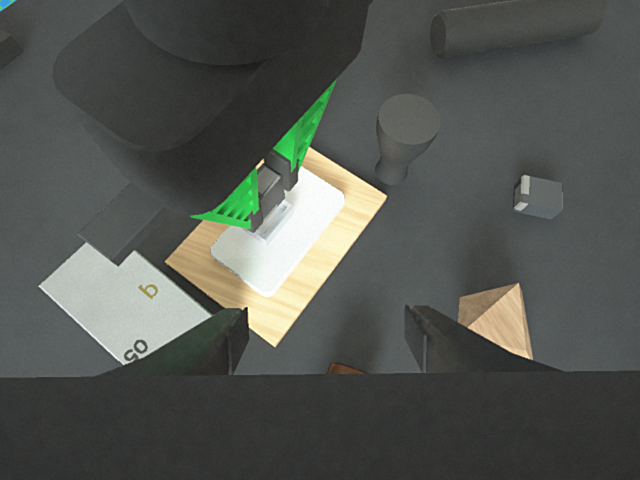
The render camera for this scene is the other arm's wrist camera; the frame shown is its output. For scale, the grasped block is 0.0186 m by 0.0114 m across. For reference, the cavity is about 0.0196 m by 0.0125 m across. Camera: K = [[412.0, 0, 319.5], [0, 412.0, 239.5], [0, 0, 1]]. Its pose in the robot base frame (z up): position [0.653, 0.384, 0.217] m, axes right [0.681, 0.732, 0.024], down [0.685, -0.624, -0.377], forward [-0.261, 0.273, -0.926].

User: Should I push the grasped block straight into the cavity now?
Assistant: Yes. It's lined up and straight, so guide it straight in.

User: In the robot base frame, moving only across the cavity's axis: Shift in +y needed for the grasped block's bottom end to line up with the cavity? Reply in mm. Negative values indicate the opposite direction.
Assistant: -0.1

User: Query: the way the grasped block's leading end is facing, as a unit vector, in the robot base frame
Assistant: [0.01, 0.00, -1.00]

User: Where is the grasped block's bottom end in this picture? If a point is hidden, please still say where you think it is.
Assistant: [265, 206]

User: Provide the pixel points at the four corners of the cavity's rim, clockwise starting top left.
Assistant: [269, 194], [287, 207], [264, 234], [245, 221]

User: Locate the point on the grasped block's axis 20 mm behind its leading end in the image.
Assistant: [260, 186]

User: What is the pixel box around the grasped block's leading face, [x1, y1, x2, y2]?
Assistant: [247, 189, 282, 223]

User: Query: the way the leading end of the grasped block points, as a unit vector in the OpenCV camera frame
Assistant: [-0.02, 0.38, 0.92]

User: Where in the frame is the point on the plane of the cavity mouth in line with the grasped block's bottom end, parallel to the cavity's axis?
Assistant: [267, 213]

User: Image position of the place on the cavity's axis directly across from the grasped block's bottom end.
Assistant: [265, 206]
